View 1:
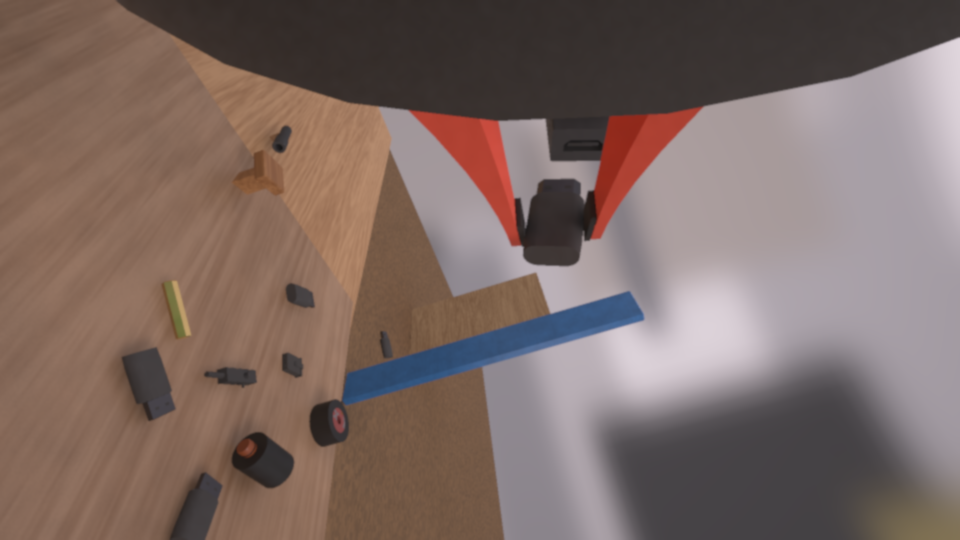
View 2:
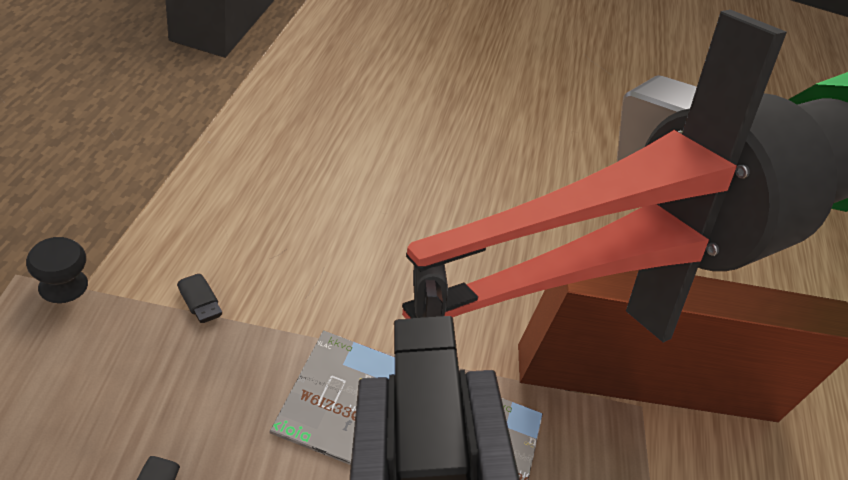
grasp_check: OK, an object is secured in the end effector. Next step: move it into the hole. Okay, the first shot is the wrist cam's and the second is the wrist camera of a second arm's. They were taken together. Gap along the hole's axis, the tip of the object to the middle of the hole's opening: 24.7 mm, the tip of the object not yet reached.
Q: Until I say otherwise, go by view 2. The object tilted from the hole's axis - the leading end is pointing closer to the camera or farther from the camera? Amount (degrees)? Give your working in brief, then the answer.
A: Leading end at (433, 317)
20 mm back along its center line: (429, 281)
If it were straight, that would be at (429, 272)
The difference has a component of 8.1 px farther from the camera
At about 2.58 px/mm, that's 8.1 / 2.58 = 3.1 mm
Its back end leans asin(3.1 / 20) = 9° that way, so its leading end points closer to the camera
Answer: 9° closer
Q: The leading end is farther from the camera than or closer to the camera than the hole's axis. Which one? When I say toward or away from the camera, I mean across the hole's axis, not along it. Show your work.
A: View 2: leading end at (433, 317), hole at (425, 353)
View 1: leading end at (559, 183), hole at (583, 145)
Let g be the gap along the axis, d the offset away from view 2's camera, and s the offset to the right in view 2
s ≈ 2.7 mm
In view 2 it looks 9.7 mm out along the axis: 0.71 g - 0.71 d + 0.01 s = 9.7
In view 1 it looks -9.8 mm across the axis (right is positive): -0.95 d + 0.3 s = -9.8
Solving: g = 24.8 mm, d = 11.2 mm
Answer: Farther
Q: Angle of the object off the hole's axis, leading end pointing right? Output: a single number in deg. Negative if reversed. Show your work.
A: Leading end at (433, 317)
20 mm back along its center line: (429, 281)
If it were straight, that would be at (429, 272)
The difference has a component of 1.0 px left
At about 3.32 px/mm, that's 1.0 / 3.32 = 0.3 mm
Its back end leans asin(0.3 / 20) = 1° that way, so its leading end points right
Answer: 1
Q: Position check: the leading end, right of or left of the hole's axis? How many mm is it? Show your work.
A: Leading end at (433, 317), hole at (425, 353)
Gap along the axis ≈ 24.7 mm
Pushed straight in, it lands at (438, 384)
Its miss has a component of 10.9 px right
Scale that way ≈ 4.08 px/mm
Offset = 10.9 / 4.08 = 2.7 mm
Answer: 2.7 mm right
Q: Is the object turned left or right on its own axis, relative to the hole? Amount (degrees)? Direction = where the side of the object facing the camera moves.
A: 7° right
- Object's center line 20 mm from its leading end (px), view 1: (554, 226)
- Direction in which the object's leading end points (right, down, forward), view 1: [0.18, -0.77, 0.61]
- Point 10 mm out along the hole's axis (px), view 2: (423, 325)
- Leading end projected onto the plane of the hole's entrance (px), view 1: (553, 139)
